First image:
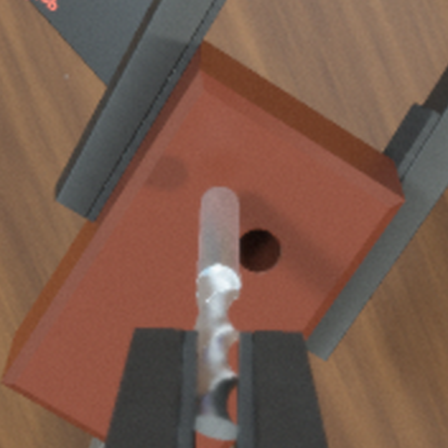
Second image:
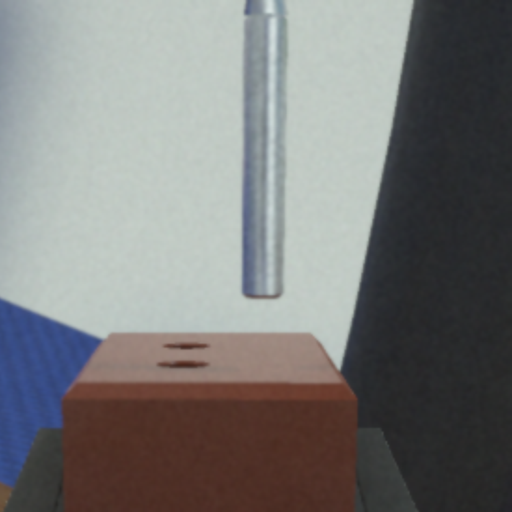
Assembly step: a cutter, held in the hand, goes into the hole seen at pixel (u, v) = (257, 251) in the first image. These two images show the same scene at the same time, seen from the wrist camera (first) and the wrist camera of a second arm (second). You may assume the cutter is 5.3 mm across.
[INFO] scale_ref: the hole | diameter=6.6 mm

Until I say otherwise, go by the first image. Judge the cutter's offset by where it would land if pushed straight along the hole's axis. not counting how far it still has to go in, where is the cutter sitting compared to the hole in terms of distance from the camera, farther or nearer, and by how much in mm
nearer, 10.3 mm
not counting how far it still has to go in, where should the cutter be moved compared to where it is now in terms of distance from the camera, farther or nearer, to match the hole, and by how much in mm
farther, 10.3 mm
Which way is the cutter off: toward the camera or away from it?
Toward the camera, 10.3 mm.
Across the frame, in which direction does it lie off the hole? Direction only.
left
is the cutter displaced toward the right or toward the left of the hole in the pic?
toward the left
